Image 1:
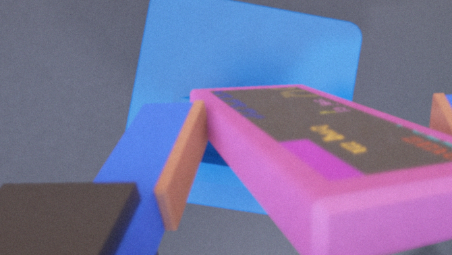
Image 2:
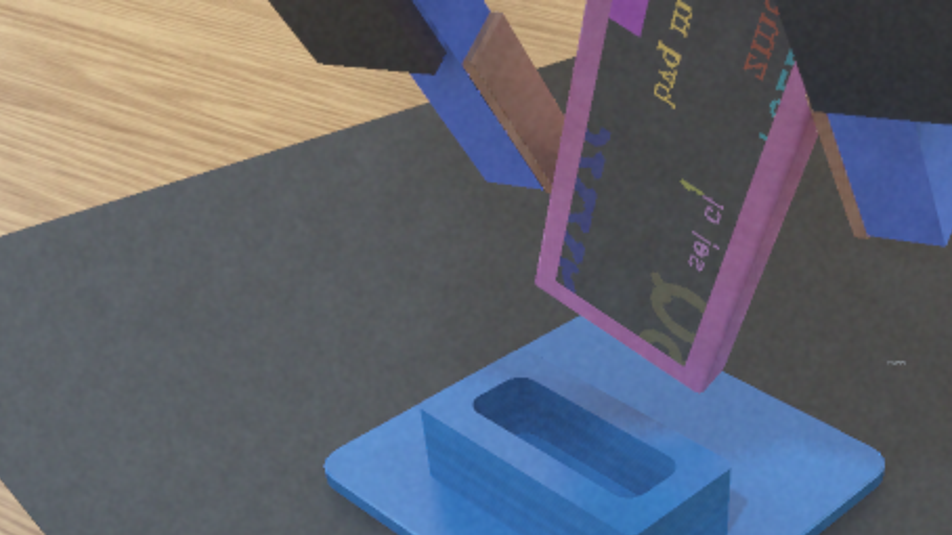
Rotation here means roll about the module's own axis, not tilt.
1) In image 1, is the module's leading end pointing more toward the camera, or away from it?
away
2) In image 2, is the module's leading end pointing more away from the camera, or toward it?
away
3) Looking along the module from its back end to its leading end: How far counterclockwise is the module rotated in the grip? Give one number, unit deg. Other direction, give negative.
-4
